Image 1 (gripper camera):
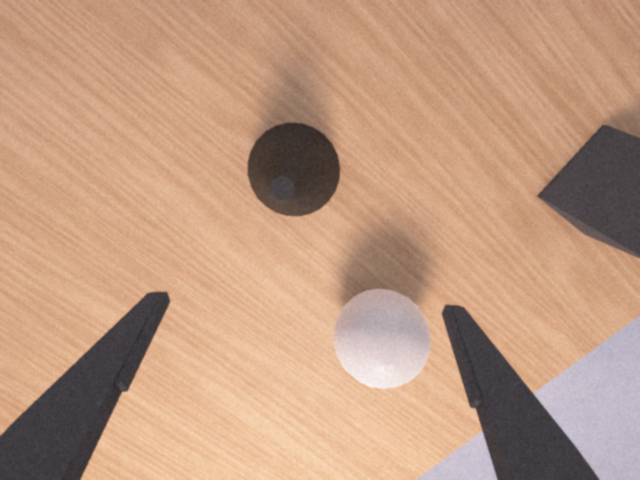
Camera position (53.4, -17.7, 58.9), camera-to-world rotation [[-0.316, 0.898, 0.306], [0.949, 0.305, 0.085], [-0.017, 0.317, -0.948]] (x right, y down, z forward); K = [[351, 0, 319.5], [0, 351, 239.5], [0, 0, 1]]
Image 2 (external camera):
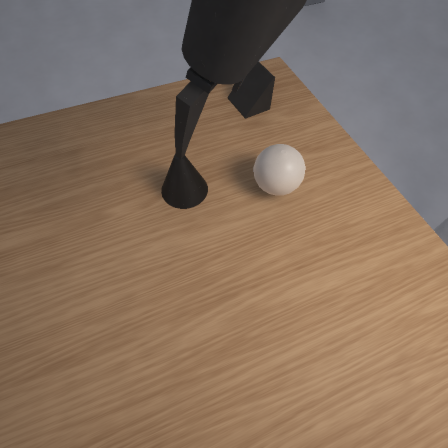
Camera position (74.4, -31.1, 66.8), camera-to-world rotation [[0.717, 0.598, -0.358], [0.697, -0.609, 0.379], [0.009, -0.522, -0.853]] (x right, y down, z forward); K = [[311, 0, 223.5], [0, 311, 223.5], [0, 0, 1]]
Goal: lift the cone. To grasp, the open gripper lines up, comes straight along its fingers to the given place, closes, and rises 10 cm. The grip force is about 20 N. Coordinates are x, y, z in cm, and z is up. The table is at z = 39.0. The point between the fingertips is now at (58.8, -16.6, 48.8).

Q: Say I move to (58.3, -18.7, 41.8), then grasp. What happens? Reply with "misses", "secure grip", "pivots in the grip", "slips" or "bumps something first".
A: misses

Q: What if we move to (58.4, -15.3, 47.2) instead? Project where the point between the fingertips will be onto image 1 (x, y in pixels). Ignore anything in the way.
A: (345, 281)

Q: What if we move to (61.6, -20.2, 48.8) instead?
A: (180, 339)

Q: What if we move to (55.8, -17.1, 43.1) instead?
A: (322, 180)
